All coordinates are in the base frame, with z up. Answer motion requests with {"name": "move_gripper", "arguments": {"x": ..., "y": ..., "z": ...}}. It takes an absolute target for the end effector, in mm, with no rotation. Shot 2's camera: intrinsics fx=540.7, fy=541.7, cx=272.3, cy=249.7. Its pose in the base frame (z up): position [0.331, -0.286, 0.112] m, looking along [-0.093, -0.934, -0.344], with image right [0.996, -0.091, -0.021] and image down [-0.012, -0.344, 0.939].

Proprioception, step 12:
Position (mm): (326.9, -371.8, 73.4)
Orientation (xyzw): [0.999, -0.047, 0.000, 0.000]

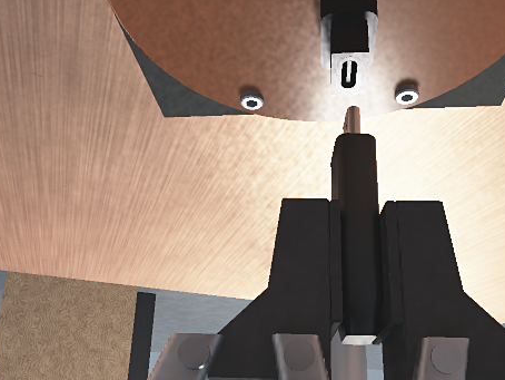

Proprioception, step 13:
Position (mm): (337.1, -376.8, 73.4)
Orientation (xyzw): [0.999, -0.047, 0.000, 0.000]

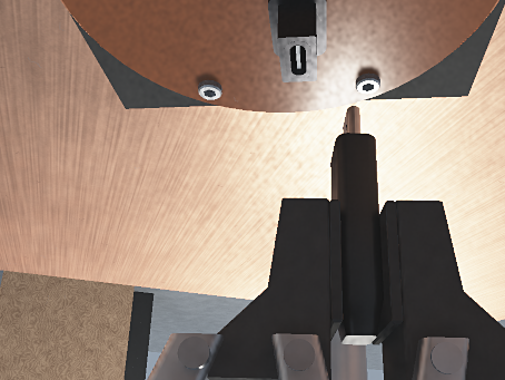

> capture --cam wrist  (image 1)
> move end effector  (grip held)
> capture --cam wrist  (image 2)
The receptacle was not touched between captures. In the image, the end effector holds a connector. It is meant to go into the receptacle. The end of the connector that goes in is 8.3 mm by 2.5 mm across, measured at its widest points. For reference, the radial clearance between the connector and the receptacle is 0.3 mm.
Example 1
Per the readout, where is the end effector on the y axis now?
-376.8
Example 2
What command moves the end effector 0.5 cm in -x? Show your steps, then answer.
Now at (337.1, -376.8, 73.4)
Move by (-5.0, 0.0, 0.0)
x: 337.1 - 5.0 = 332.1
y: -376.8 + 0.0 = -376.8
z: 73.4 + 0.0 = 73.4
Answer: {"name": "move_gripper", "arguments": {"x": 332.1, "y": -376.8, "z": 73.4}}
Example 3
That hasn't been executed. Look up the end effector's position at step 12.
(326.9, -371.8, 73.4)
